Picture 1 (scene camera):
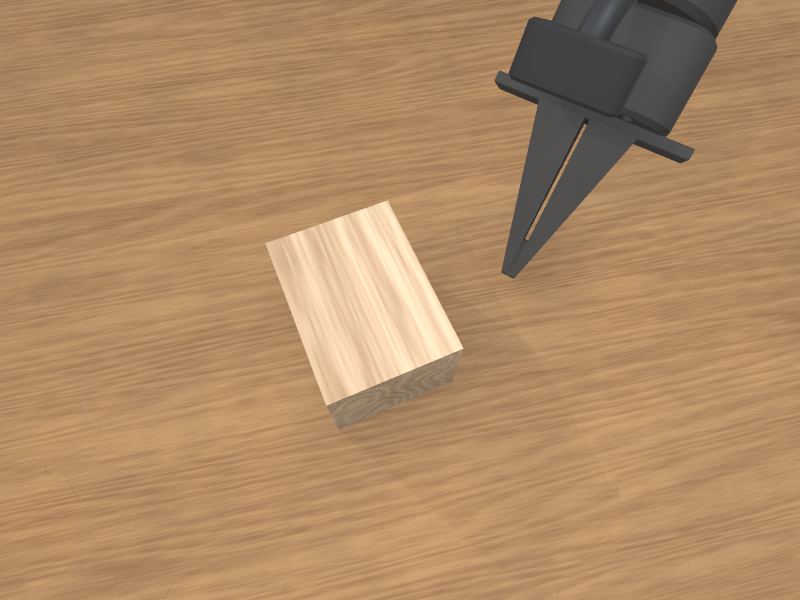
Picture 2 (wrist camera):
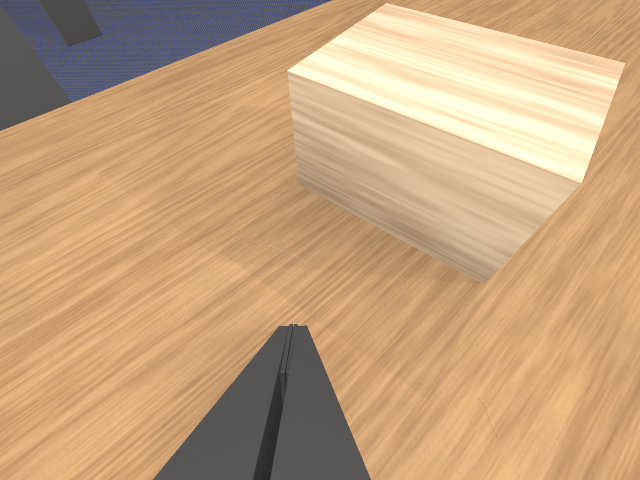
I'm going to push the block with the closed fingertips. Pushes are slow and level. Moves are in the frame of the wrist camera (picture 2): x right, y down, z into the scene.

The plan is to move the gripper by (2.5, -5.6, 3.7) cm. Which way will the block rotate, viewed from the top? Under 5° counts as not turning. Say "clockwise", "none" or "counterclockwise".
clockwise
